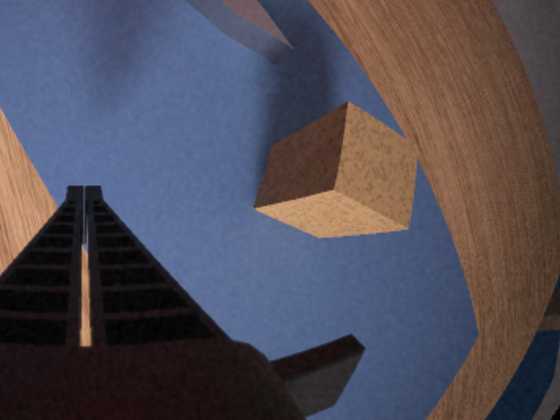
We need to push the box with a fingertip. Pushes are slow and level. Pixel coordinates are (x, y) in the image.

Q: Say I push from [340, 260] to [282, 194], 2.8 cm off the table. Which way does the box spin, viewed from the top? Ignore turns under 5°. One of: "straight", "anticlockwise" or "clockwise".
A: clockwise
